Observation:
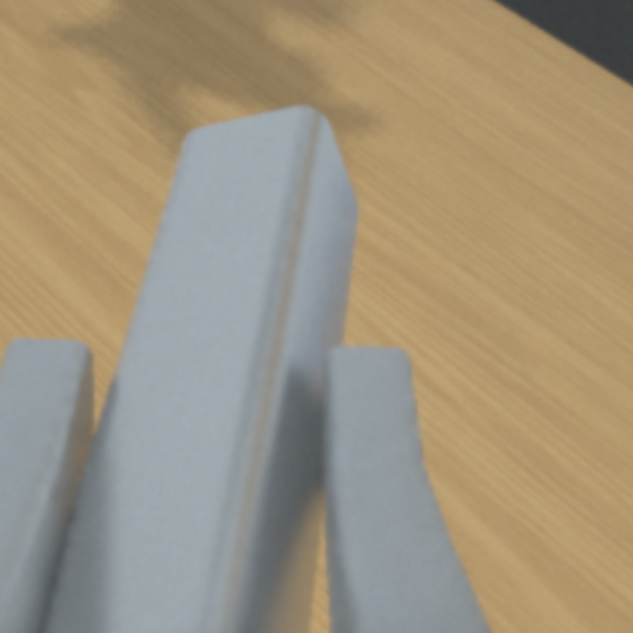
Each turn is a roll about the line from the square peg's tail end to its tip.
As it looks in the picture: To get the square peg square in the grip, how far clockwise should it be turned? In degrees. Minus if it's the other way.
+19.0

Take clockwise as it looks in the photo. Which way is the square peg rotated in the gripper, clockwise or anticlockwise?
Anticlockwise

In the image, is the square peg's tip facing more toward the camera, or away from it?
Away
